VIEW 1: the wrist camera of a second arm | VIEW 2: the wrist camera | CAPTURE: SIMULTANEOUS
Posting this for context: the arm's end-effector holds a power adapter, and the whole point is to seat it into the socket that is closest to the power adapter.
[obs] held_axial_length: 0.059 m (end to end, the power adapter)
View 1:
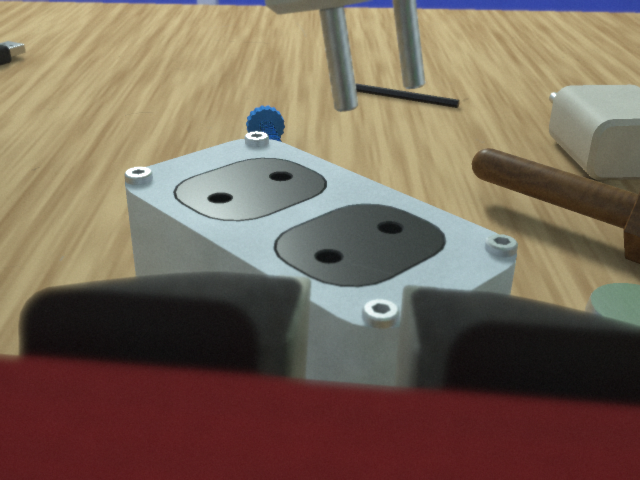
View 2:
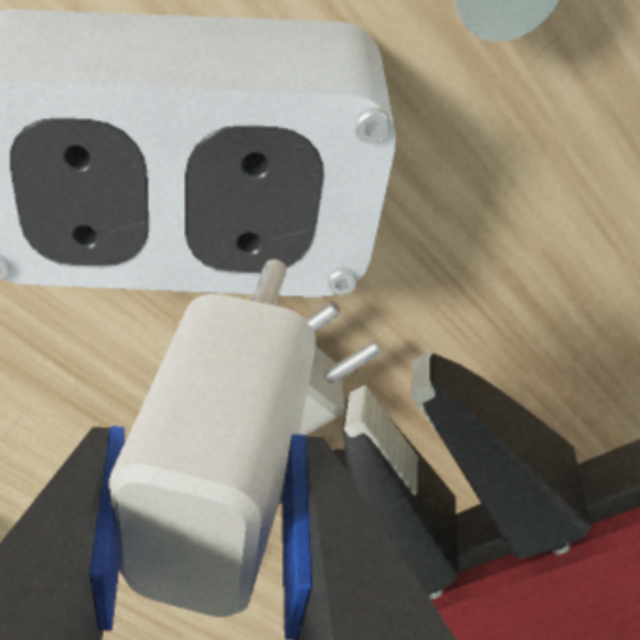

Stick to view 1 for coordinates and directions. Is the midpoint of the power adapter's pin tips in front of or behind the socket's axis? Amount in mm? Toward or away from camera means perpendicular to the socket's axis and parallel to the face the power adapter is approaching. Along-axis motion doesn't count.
3 mm in front

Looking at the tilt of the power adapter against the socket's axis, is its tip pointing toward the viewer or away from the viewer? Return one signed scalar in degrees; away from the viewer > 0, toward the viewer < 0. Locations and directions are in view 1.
-9.0

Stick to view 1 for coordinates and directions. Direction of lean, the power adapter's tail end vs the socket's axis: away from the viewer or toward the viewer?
away

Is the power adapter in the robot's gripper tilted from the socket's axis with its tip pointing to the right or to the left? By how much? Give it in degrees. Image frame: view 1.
11.0° right

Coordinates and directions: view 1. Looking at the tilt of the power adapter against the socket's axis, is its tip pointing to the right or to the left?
right
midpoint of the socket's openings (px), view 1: [360, 241]
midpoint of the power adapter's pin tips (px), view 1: [382, 98]
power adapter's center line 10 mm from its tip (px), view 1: [374, 44]
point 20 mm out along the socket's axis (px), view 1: [365, 154]
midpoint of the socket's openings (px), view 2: [252, 206]
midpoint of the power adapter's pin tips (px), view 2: [271, 308]
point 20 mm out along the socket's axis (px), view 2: [251, 264]
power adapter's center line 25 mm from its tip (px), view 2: [238, 399]
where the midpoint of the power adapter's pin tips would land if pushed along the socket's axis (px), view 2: [269, 208]
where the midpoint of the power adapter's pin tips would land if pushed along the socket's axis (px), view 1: [373, 248]
